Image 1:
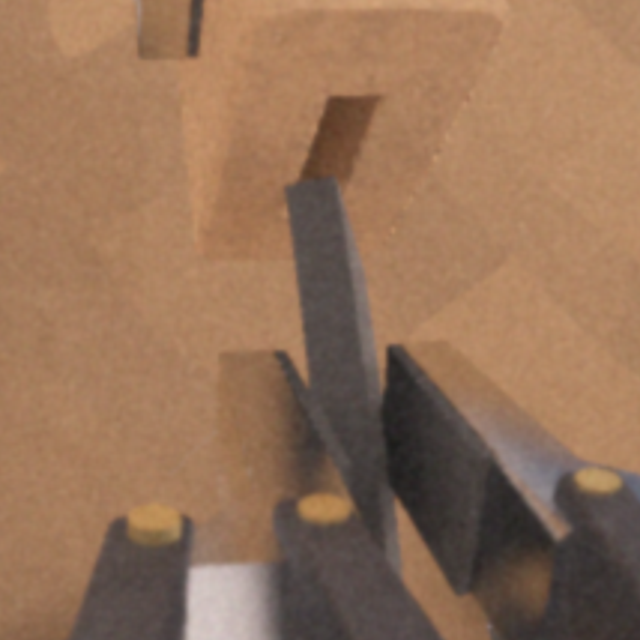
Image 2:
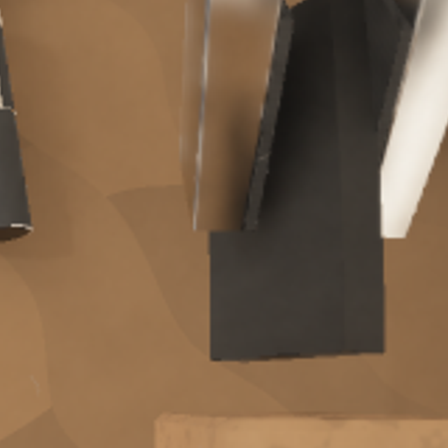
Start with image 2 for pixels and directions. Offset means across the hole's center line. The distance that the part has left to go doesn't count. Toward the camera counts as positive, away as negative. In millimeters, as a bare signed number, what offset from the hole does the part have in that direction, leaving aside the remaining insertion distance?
-5.1
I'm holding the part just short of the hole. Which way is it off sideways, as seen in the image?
Left.
